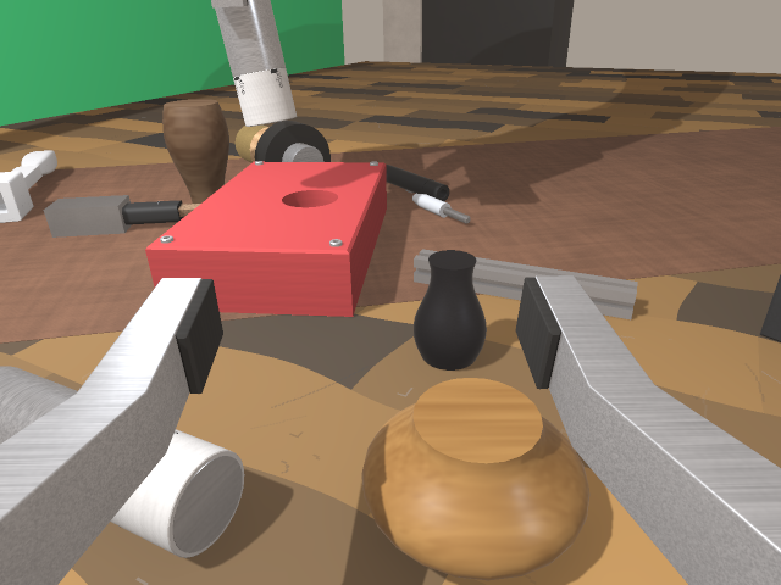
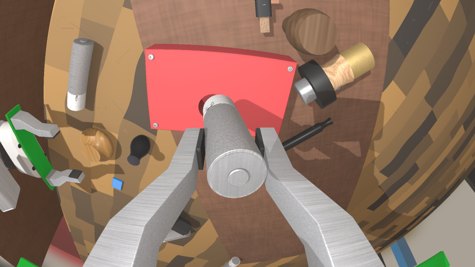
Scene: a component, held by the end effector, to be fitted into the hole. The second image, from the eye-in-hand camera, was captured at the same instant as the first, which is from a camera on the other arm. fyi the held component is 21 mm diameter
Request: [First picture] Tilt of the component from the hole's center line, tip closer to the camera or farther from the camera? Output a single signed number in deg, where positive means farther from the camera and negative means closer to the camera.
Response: -8

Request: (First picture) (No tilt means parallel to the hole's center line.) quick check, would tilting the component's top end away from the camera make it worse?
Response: yes

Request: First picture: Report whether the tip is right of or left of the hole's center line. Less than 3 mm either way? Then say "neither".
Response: Left

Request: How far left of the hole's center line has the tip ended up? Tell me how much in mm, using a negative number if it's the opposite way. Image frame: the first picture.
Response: +12.5

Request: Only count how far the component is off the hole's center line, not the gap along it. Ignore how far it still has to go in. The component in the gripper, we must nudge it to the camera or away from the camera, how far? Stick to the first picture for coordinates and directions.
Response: To the camera, 8.4 mm.

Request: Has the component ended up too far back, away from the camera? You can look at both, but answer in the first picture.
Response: Yes
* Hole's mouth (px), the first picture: (310, 198)
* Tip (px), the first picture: (271, 122)
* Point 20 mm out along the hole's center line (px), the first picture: (305, 151)
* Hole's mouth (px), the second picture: (212, 107)
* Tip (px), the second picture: (219, 110)
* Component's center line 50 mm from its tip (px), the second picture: (229, 147)
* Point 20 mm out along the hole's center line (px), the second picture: (211, 120)
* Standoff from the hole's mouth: 30.5 mm
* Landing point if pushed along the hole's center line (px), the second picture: (220, 91)
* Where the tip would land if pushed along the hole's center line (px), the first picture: (280, 194)

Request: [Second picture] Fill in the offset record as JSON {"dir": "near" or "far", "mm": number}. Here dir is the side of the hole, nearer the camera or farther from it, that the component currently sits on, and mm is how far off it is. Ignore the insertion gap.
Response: {"dir": "near", "mm": 14.3}

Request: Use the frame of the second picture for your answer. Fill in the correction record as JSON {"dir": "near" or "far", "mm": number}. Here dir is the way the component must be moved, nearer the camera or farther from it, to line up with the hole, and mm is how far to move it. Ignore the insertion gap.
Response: {"dir": "far", "mm": 14.3}

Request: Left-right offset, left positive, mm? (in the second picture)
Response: -4.6 mm

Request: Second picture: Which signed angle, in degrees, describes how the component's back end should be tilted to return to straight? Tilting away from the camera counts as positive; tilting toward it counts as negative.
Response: +10°

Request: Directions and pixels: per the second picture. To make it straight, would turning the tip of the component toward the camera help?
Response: Yes
